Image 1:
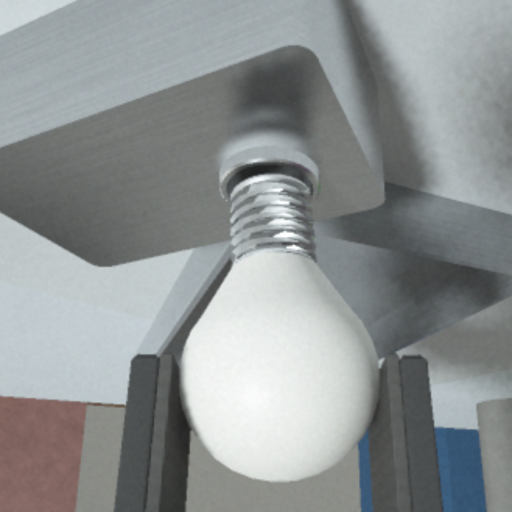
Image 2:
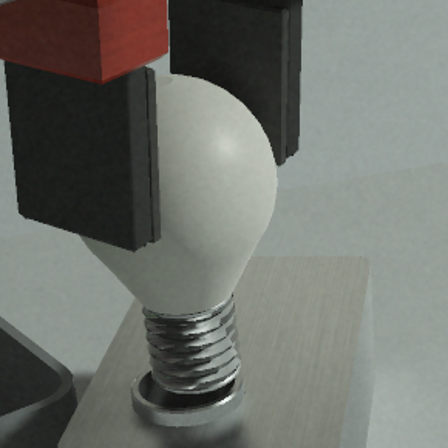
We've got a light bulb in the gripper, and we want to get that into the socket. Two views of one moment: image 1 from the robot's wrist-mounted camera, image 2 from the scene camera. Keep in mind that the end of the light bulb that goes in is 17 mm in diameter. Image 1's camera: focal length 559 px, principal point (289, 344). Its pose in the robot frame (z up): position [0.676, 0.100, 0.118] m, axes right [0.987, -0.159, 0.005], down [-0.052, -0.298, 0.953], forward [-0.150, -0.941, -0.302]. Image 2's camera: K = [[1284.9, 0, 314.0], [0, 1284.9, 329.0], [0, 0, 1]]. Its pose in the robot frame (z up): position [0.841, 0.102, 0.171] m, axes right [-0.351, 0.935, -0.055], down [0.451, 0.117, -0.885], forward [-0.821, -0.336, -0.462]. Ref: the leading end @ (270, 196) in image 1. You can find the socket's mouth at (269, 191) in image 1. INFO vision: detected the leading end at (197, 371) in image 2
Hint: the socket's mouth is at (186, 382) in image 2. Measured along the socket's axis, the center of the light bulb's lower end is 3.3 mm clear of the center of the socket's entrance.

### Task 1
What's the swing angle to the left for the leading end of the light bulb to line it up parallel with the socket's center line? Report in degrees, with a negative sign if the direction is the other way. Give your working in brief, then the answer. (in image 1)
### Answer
Leading end at (270, 196)
50 mm back along its center line: (283, 443)
If it were straight, that would be at (269, 444)
The difference has a component of 13.8 px to the right
At about 5.68 px/mm, that's 13.8 / 5.68 = 2.4 mm
Its tail end leans asin(2.4 / 50) = 3° that way, so its leading end points to the left
Answer: -3

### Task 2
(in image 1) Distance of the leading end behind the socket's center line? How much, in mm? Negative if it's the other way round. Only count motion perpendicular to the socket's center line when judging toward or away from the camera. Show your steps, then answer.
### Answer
Image 1: leading end at (270, 196), socket at (269, 191)
Image 2: leading end at (197, 371), socket at (186, 382)
Let g be the gap along the axis, d the offset away from image 1's camera, and s the offset to the right in image 1
s ≈ 0.2 mm
In image 1 it looks 1.1 mm out along the axis: 0.84 g + 0.54 d = 1.1
In image 2 it looks 2.2 mm across the axis (right is positive): -0.76 d - 0.64 s = 2.2
Solving: g = 3.3 mm, d = -3.1 mm
Answer: -3.1

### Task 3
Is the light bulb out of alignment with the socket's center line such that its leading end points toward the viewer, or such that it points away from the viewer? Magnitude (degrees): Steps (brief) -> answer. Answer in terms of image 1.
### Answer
Leading end at (270, 196)
50 mm back along its center line: (283, 443)
If it were straight, that would be at (269, 444)
The difference has a component of 0.5 px toward the viewer
At about 0.76 px/mm, that's 0.5 / 0.76 = 0.7 mm
Its tail end leans asin(0.7 / 50) = 1° that way, so its leading end points away from the viewer
Answer: away, 1°

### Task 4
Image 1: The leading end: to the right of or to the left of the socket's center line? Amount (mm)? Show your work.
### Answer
Leading end at (270, 196), socket at (269, 191)
Gap along the axis ≈ 3.3 mm
Pushed straight in, it lands at (270, 182)
Its miss has a component of 0.9 px to the right
Scale that way ≈ 4.81 px/mm
Offset = 0.9 / 4.81 = 0.2 mm
Answer: right, 0.2 mm
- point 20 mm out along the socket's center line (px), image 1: (269, 278)
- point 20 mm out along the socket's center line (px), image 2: (175, 286)
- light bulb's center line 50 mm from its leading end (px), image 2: (162, 117)
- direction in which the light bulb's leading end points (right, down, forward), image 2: [0.07, 0.86, 0.50]
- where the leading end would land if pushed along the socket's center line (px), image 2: (198, 386)
